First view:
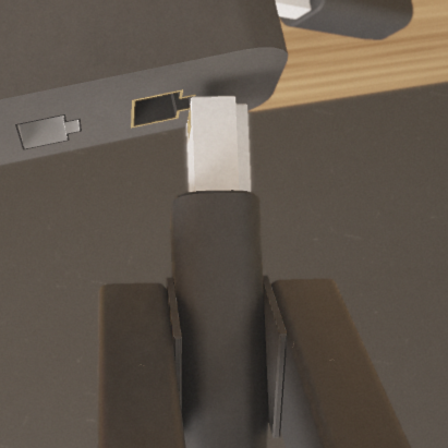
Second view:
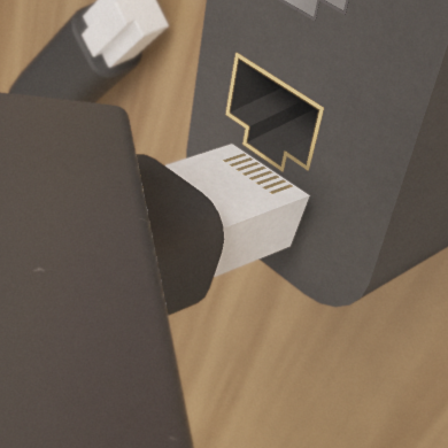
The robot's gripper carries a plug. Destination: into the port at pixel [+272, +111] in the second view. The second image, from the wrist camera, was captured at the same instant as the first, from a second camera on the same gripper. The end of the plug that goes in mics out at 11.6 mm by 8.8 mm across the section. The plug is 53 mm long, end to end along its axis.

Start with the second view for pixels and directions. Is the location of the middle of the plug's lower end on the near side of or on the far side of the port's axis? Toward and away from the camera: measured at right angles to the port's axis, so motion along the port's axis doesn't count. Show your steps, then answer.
The second view: tip at (262, 194), port at (272, 111)
The first view: tip at (210, 110), port at (156, 109)
Let g be the gap along the axis, d the offset away from the second view's camera, and s the offset downward in the second view
s ≈ 7.7 mm
In the second view it looks 4.5 mm out along the axis: 0.77 g + 0.64 d - 0.03 s = 4.5
In the first view it looks 8.2 mm across the axis (right is positive): 0.68 d + 0.74 s = 8.2
Solving: g = 3.1 mm, d = 3.7 mm
Answer: Far side
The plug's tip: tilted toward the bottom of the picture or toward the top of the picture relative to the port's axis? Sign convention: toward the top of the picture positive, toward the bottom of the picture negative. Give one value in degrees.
-6
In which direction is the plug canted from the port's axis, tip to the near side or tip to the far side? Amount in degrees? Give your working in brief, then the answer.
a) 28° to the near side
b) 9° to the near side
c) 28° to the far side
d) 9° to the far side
If it were straight, the plug would be seen about 52° from end-on
It's seen about 43° from end-on
Its rear end leans 52 - 43 = 9° to the near side, so its tip points to the far side
Answer: d
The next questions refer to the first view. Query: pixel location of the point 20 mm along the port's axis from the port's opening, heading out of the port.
(183, 230)
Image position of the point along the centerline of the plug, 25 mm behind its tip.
(216, 267)
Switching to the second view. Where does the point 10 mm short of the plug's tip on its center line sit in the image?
(200, 216)
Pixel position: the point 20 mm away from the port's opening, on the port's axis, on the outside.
(130, 180)
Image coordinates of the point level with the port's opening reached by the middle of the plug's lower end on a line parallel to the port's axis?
(281, 184)
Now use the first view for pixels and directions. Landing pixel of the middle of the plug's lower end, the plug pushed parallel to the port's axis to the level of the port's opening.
(206, 91)
